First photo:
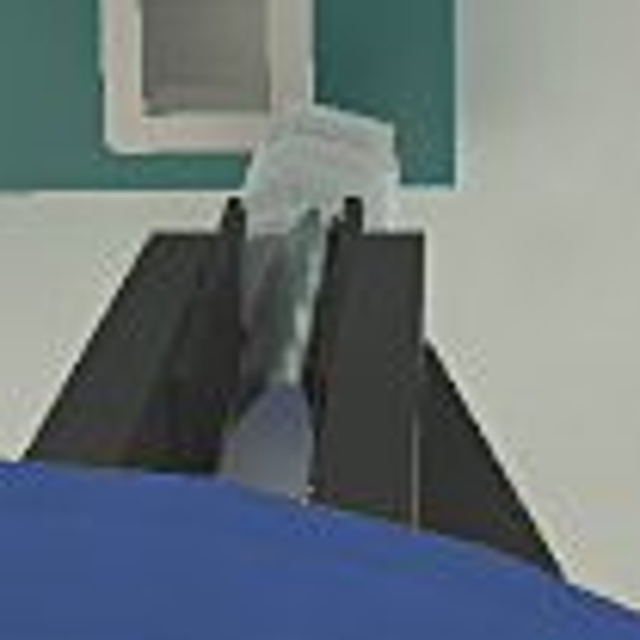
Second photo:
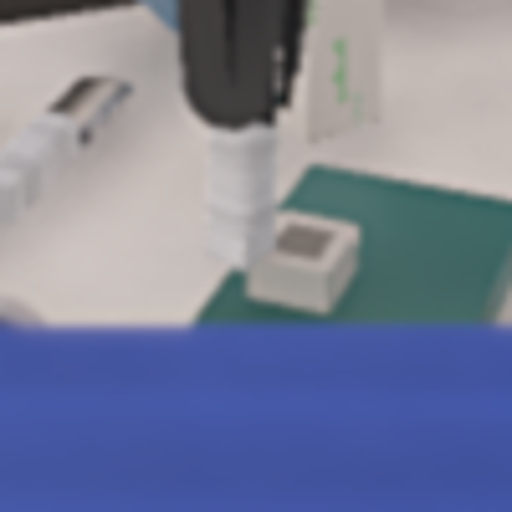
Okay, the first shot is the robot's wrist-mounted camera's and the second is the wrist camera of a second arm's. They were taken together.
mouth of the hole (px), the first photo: (205, 54)
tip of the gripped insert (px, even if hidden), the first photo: (326, 160)
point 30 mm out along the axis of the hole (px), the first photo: (164, 200)
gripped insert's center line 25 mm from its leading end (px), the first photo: (300, 288)
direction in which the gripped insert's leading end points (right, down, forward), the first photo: [0.02, -0.19, 0.98]
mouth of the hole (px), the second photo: (303, 240)
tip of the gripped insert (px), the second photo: (240, 253)
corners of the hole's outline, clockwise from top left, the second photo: (288, 221), (338, 231), (318, 260), (267, 250)
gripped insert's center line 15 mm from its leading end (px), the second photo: (242, 177)
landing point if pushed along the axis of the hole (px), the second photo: (240, 259)
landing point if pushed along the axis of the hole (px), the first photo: (326, 154)
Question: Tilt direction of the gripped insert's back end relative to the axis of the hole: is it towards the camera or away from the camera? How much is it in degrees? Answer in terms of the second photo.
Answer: 2 degrees away
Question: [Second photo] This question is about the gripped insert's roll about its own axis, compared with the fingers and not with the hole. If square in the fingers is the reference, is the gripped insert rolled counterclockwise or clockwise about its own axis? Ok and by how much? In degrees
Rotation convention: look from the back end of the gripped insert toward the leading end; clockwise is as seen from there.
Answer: 16 degrees clockwise
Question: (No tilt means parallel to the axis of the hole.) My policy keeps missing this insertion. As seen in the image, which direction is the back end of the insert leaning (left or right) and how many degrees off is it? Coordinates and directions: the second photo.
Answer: Right, 2 degrees
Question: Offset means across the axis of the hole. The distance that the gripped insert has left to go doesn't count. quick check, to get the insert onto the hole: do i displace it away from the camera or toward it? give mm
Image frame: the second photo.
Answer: away from the camera, 5 mm
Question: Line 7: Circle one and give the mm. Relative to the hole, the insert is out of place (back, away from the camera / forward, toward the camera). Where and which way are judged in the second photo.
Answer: Forward, toward the camera, 5 mm
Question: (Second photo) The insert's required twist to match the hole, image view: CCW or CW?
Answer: CCW
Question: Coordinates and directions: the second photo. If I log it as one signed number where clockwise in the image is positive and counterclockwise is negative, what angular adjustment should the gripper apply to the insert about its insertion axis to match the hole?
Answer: -16°
